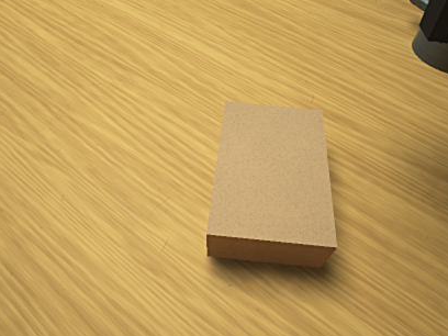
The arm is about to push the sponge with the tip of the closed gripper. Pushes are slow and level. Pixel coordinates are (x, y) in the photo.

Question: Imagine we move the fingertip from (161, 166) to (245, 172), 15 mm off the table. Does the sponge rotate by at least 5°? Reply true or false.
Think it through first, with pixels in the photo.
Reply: In the photo, it goes mostly right.
The center of mass is at (269, 177).
The push's line passes through the center of mass.
Pushing right, through the center of mass, slides it with almost no turn.
Answer: false
